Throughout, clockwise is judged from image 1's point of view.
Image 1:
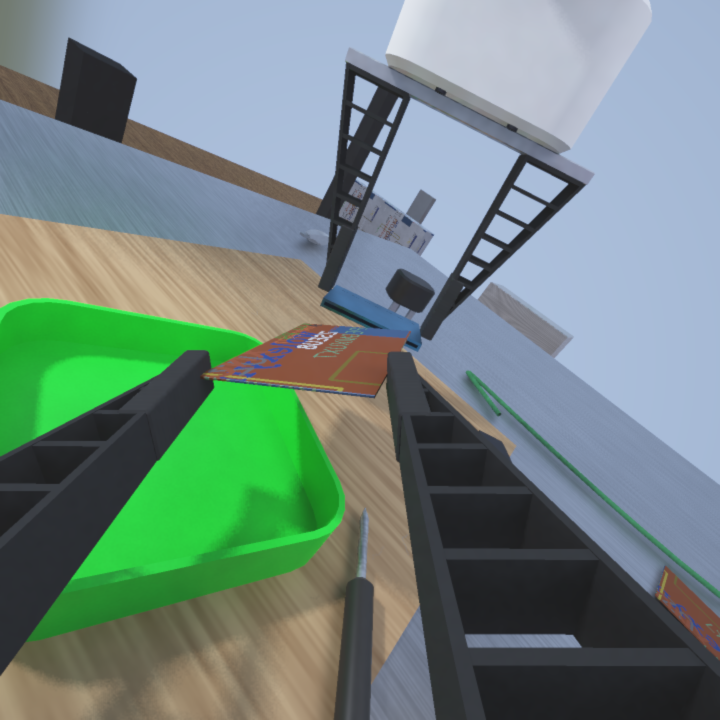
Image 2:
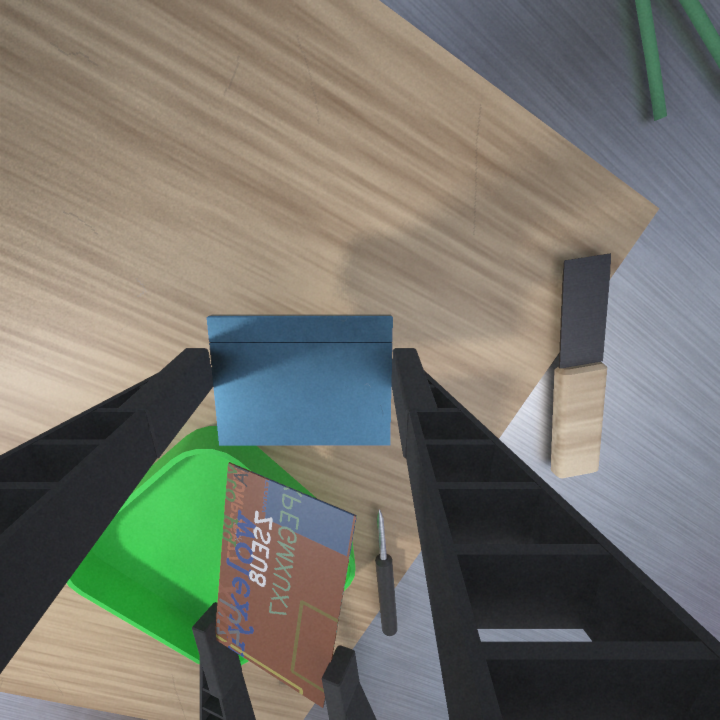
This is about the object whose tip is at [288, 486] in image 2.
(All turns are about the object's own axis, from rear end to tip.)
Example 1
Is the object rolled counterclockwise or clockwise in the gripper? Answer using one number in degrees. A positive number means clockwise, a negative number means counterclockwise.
0.8

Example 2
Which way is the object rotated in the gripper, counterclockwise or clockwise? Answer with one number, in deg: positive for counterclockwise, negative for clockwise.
-0.8

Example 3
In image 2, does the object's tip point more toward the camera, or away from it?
Toward

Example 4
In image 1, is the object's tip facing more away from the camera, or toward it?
Away
